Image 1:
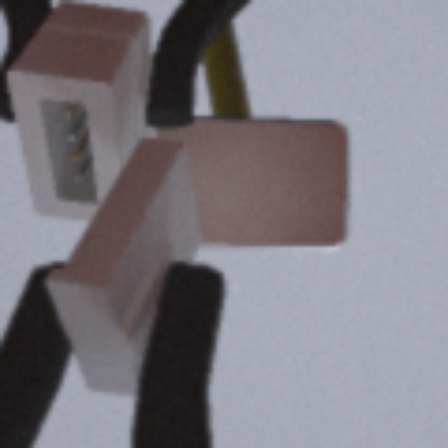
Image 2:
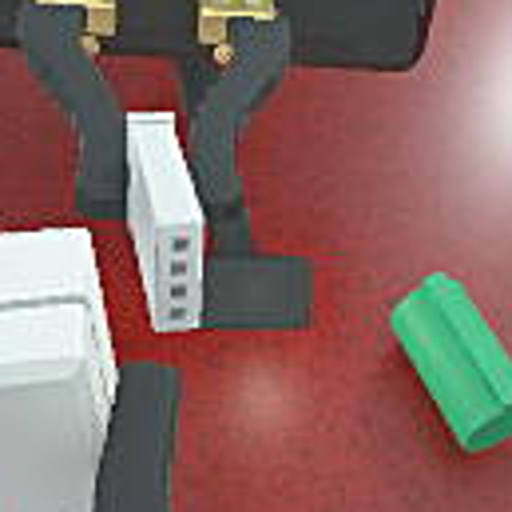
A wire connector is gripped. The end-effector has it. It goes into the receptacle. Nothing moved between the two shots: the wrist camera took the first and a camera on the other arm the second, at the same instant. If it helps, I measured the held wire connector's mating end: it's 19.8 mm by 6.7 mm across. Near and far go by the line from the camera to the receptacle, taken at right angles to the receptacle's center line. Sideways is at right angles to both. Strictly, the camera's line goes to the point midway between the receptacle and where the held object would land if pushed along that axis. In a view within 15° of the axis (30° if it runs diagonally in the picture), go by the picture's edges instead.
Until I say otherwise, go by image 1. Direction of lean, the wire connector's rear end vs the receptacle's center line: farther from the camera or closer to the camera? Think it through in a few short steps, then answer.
If it were straight, the wire connector would be seen about 43° from end-on
It's seen about 46° from end-on
Its rear end leans 46 - 43 = 3° farther from the camera, so its leading end points closer to the camera
Answer: Farther

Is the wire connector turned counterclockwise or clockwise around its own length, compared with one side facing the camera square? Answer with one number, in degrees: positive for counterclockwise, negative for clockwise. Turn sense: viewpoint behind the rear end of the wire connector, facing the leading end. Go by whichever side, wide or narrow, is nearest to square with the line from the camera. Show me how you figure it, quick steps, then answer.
Across its leading end, its midline runs from (152, 189) to (194, 194)
Square to the camera, that would run from (152, 181) to (193, 202)
So it's rolled about 28° counterclockwise
Answer: 28

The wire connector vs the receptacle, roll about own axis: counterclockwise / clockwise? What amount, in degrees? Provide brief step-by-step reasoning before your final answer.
Across its leading end, its midline runs from (152, 189) to (194, 194)
Matched to the receptacle, that would run from (151, 187) to (195, 196)
So it's rolled about 7° counterclockwise
Answer: Counterclockwise, 7°

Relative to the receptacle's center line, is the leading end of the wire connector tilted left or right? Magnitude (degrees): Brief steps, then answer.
Leading end at (173, 191)
20 mm back along its center line: (123, 289)
If it were straight, that would be at (139, 289)
The difference has a component of 13.8 px left
At about 7.8 px/mm, that's 13.8 / 7.8 = 1.8 mm
Its rear end leans asin(1.8 / 20) = 5° that way, so its leading end points right
Answer: Right, 5°
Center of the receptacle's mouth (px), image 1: (70, 154)
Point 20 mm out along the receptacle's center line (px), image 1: (23, 241)
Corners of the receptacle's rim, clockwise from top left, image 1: (38, 97), (85, 104), (98, 205), (56, 199)
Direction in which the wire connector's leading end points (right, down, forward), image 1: [0.17, -0.67, 0.72]
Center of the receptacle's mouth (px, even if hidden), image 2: (46, 320)
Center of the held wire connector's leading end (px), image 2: (178, 280)
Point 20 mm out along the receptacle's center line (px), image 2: (53, 232)
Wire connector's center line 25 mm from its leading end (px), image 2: (152, 184)
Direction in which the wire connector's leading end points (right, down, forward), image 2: [0.27, 0.65, -0.71]
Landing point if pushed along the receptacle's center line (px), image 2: (182, 312)
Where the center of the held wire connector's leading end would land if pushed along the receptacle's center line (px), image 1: (183, 163)

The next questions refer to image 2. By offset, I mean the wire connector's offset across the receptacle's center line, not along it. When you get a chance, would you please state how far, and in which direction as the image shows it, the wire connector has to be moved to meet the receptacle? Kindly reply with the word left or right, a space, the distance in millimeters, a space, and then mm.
left 17.9 mm

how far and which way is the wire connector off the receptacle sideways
17.9 mm right
